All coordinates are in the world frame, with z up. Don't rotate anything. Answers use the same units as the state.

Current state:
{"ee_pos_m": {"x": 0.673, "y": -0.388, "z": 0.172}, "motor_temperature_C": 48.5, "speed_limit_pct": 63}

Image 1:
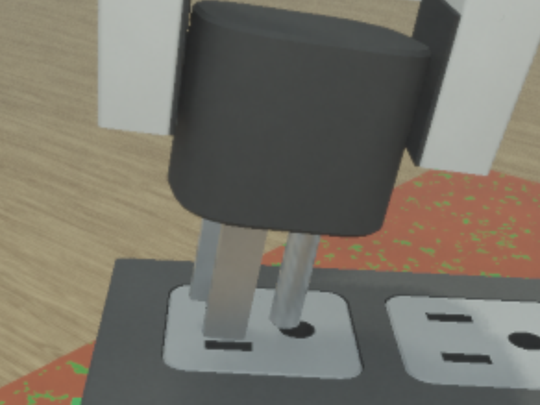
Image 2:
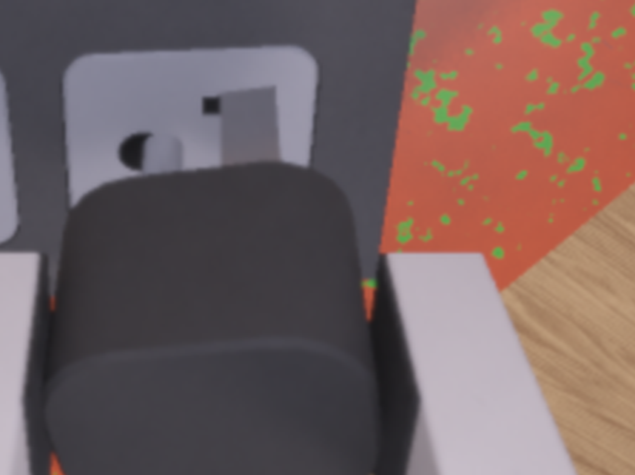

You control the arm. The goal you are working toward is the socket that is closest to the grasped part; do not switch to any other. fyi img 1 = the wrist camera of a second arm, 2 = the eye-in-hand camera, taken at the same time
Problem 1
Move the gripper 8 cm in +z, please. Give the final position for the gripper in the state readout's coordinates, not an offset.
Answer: {"x": 0.673, "y": -0.388, "z": 0.252}
